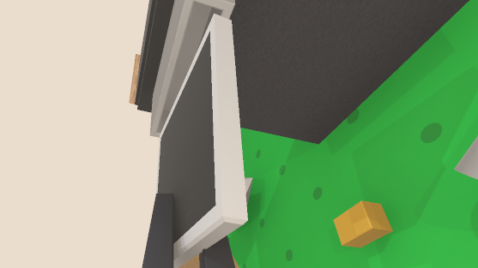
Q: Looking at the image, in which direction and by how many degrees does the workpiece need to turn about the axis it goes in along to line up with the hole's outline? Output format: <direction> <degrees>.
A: counterclockwise 4
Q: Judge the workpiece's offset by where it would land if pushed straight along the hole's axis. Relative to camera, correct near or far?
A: Far
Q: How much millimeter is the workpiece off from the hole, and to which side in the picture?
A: 2 mm to the right
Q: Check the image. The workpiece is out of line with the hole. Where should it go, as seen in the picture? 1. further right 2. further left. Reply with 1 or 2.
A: 2
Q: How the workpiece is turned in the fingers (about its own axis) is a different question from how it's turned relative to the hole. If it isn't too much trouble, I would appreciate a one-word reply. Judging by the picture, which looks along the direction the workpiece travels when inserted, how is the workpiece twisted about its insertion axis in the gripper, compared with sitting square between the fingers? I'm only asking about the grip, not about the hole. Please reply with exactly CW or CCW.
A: CW
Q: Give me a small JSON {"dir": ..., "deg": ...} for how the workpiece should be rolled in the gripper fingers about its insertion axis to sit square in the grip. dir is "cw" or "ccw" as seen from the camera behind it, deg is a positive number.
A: {"dir": "ccw", "deg": 19}
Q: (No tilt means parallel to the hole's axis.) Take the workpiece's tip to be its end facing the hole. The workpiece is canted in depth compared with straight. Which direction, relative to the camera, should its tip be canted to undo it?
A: Away from the camera
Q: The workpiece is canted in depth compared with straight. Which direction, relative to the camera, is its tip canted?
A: Toward the camera
